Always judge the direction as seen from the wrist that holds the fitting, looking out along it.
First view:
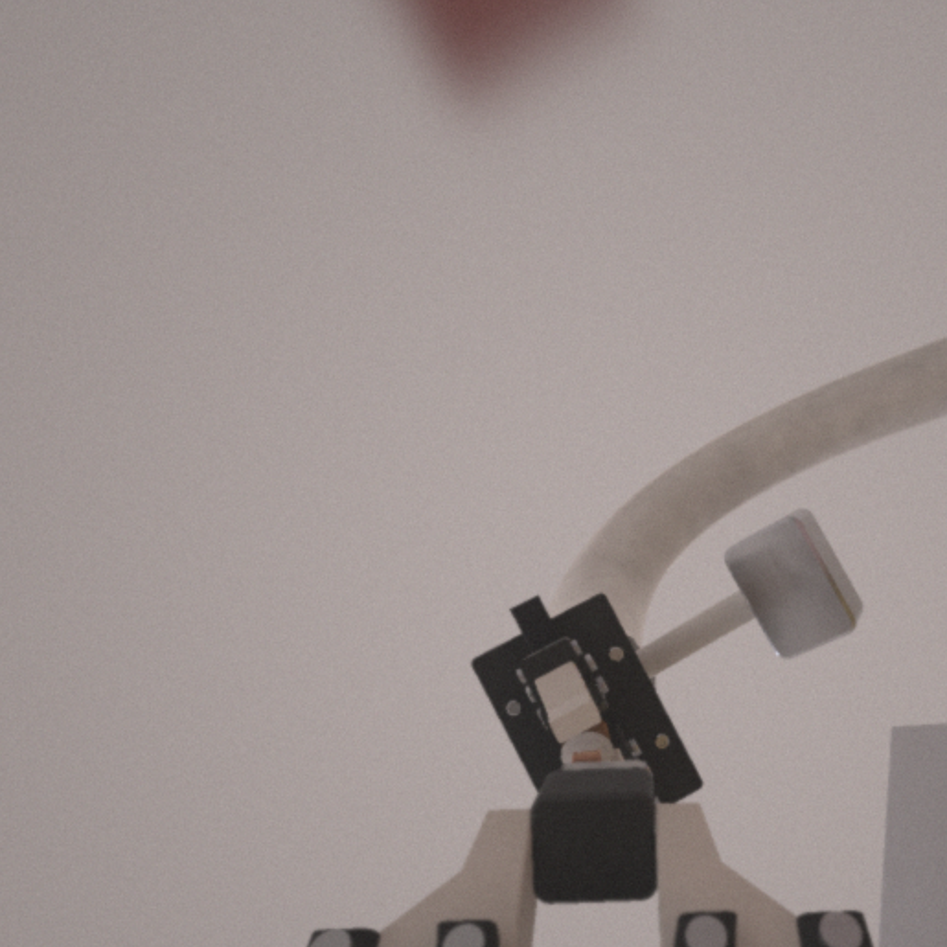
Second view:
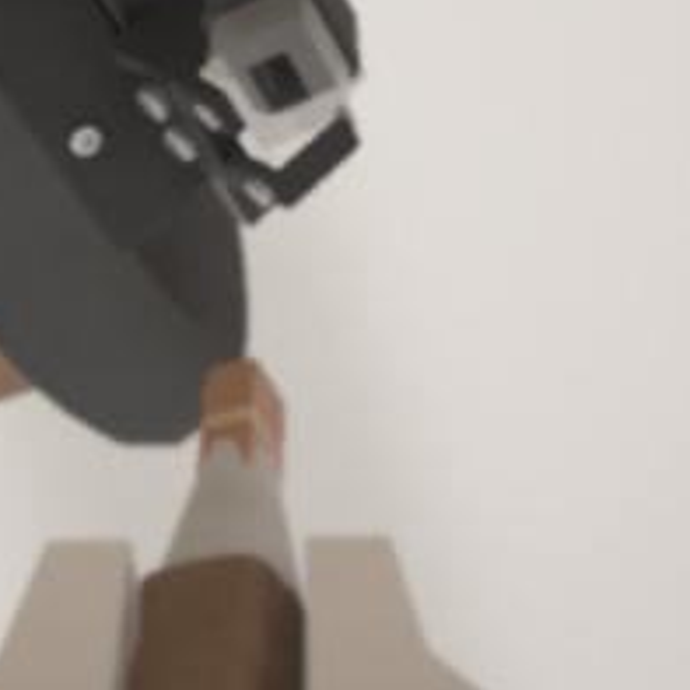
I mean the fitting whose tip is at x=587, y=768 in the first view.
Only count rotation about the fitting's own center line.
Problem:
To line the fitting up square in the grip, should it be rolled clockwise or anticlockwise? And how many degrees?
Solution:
22° clockwise
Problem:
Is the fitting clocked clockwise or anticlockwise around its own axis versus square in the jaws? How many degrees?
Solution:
22° anticlockwise
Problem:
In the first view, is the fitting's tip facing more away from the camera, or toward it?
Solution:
toward
